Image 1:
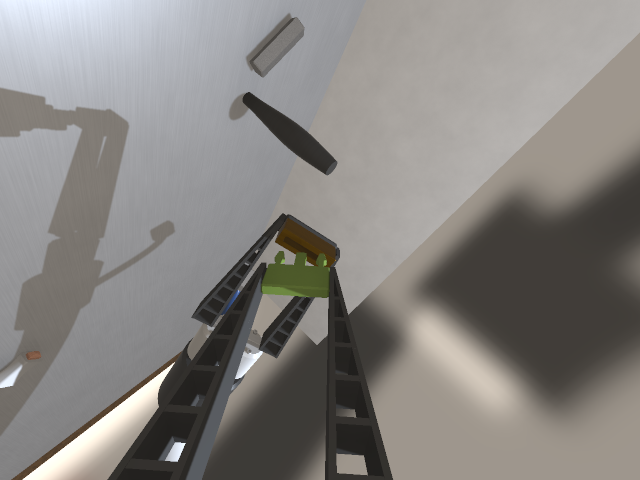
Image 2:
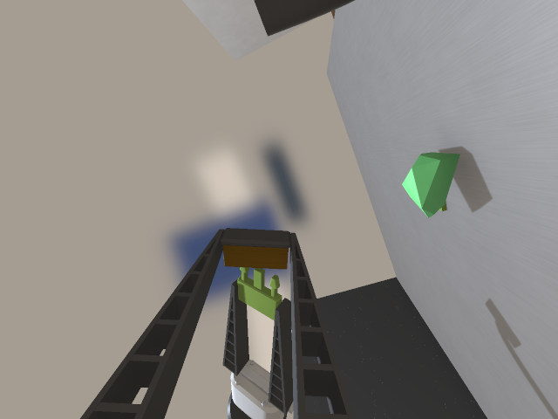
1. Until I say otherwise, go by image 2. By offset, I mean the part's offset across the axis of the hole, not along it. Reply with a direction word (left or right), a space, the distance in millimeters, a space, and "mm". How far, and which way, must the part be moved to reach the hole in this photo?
left 2 mm
